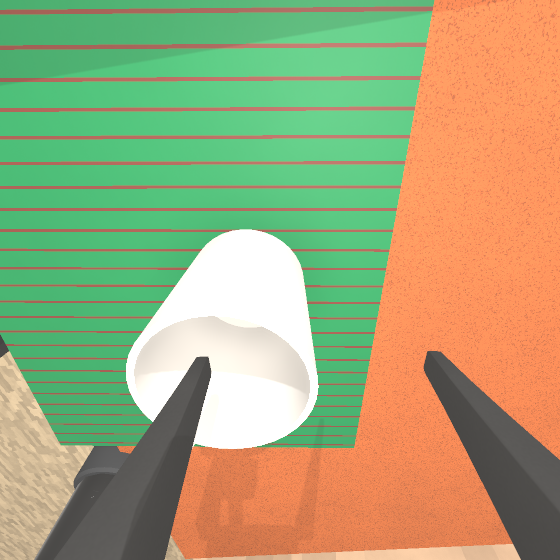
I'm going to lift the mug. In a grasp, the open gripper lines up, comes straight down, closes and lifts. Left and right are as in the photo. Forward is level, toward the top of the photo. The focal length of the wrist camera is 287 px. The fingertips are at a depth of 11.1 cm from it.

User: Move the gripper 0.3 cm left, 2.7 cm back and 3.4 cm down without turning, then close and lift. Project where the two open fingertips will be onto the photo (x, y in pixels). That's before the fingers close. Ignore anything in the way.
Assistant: (223, 357) and (378, 353)

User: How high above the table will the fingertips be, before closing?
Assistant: 7.8 cm

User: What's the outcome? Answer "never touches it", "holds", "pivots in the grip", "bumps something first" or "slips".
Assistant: holds

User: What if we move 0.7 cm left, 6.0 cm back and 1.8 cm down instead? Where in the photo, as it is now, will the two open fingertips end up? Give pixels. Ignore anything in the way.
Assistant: (217, 425) and (371, 423)

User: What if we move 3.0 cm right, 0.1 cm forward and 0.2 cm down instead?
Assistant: (287, 359) and (501, 354)

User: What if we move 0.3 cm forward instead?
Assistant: (209, 359) and (426, 354)

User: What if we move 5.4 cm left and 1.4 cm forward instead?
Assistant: (59, 335) and (282, 329)

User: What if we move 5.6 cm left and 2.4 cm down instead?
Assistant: (102, 327) and (280, 322)

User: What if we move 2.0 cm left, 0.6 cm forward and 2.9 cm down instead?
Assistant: (179, 310) and (357, 305)

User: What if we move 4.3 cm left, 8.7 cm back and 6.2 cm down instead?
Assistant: (183, 394) and (298, 392)
